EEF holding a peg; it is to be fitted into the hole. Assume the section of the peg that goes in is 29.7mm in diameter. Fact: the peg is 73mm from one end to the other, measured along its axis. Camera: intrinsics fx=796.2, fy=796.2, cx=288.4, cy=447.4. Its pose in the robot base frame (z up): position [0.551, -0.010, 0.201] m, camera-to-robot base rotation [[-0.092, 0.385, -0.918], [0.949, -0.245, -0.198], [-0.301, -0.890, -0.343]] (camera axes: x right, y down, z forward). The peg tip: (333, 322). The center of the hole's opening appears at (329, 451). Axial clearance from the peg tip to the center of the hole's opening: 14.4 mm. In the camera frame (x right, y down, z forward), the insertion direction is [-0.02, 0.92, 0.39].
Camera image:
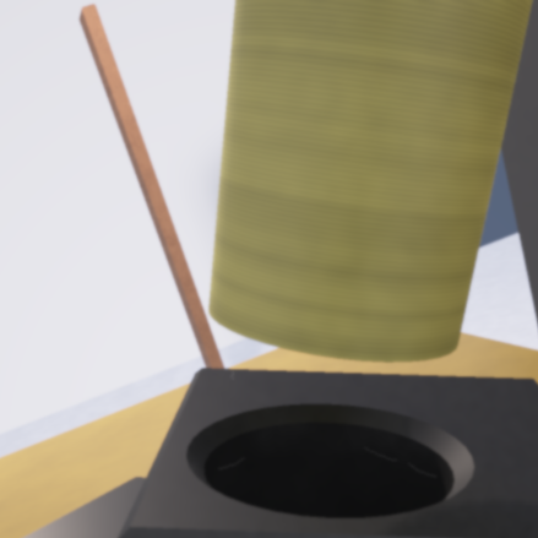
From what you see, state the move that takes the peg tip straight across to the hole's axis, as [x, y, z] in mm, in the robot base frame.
[5.3, 0.4, -0.1]

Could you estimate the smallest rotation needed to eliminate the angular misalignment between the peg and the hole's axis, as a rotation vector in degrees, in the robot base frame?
[6, 0, 0]

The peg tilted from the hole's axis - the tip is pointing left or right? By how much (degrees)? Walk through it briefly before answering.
Tip at (333, 322)
30 mm back along its center line: (375, 41)
If it were straight, that would be at (346, 38)
The difference has a component of 29.2 px right
At about 9.65 px/mm, that's 29.2 / 9.65 = 3.0 mm
Its back end leans asin(3.0 / 30) = 6° that way, so its tip points left
Answer: left, 6 degrees

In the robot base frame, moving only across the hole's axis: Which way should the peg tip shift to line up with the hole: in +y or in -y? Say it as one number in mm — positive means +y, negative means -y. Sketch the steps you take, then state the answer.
Move right ≈ 0.2 mm, along [-0.03, 0.95, -0.32]
Move away from the camera ≈ -5.3 mm, along [-1.00, -0.03, 0.01]
y: 0.2 × 0.95 + -5.3 × -0.03 = 0.3 mm
Answer: 0.3

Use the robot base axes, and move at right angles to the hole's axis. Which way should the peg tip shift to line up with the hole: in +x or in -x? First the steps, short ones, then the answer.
Move right ≈ 0.2 mm, along [-0.03, 0.95, -0.32]
Move away from the camera ≈ -5.3 mm, along [-1.00, -0.03, 0.01]
x: 0.2 × -0.03 + -5.3 × -1.0 = 5.3 mm
Answer: +x

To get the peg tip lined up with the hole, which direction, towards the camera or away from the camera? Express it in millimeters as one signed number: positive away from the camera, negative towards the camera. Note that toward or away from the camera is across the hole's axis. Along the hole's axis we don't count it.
-5.3

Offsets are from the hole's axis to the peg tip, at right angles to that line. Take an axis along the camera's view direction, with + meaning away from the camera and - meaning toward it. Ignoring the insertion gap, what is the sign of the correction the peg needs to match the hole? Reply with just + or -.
-

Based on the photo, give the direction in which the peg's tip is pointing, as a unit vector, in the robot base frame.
[0.00, -0.42, -0.91]
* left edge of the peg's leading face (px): (209, 305)
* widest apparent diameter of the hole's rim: 253 px
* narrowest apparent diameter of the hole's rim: 100 px
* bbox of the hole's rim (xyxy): [203, 408, 456, 509]
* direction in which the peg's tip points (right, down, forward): [-0.12, 0.91, 0.39]
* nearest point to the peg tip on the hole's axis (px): (334, 334)
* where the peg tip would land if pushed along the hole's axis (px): (328, 435)
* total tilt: 6 degrees
